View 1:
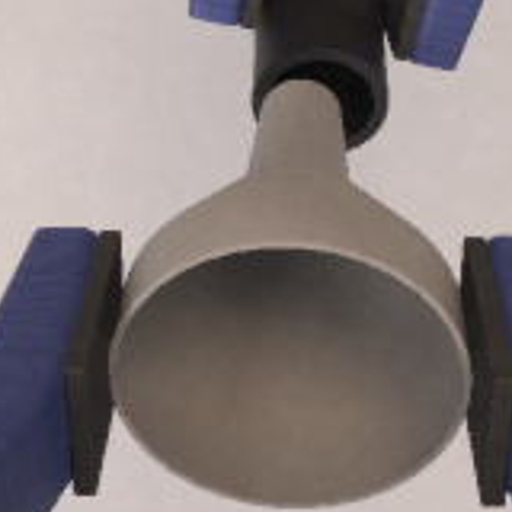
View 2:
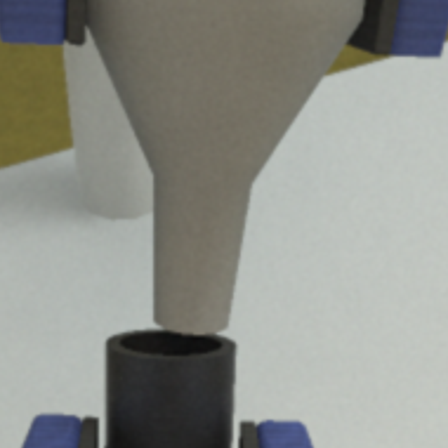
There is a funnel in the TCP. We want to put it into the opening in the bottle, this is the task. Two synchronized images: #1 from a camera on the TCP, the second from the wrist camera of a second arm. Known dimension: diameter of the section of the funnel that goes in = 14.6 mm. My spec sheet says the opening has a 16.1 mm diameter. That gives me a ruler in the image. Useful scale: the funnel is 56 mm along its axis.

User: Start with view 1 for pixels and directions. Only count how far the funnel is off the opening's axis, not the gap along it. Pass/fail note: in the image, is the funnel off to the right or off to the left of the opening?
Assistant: Off to the left
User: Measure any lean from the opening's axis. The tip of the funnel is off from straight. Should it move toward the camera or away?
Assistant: toward
